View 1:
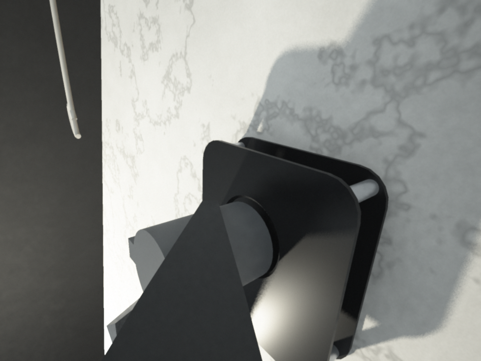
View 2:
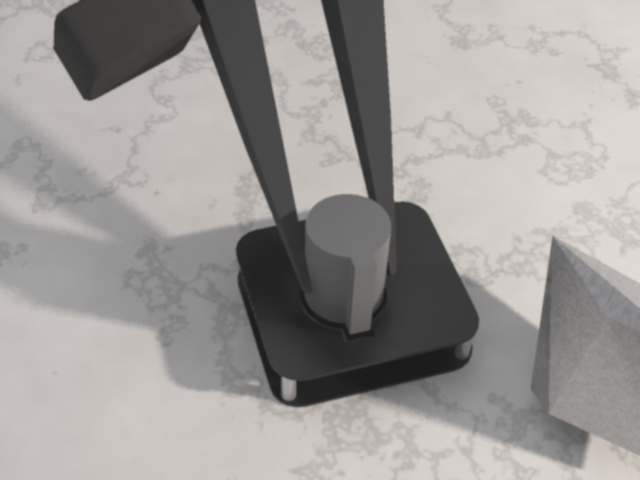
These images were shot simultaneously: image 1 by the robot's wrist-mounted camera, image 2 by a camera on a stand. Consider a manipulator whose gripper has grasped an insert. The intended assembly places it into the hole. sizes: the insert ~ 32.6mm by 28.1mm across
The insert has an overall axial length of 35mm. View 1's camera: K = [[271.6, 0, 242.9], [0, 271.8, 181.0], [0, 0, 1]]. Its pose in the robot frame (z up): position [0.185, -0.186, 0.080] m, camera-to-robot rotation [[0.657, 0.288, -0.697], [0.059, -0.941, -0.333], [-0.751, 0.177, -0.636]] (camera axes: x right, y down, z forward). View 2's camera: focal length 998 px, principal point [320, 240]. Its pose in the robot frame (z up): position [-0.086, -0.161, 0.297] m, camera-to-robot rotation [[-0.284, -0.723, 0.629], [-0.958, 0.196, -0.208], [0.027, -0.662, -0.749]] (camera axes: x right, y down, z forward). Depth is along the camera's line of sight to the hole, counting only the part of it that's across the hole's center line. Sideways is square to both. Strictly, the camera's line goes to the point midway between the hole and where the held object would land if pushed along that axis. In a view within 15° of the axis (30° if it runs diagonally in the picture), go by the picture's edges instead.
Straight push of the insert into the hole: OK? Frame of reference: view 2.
Yes. It's lined up and straight, so push it straight in.
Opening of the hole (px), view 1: [247, 236]
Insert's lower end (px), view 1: [244, 238]
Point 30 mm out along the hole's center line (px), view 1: [173, 267]
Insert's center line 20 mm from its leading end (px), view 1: [197, 258]
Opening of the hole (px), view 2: [342, 294]
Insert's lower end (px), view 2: [343, 291]
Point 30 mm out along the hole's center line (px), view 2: [346, 238]
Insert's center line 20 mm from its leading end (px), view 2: [346, 254]
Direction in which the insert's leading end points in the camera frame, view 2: [-0.03, 0.66, 0.75]
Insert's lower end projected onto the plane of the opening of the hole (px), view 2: [343, 293]
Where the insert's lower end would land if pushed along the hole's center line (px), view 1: [247, 237]
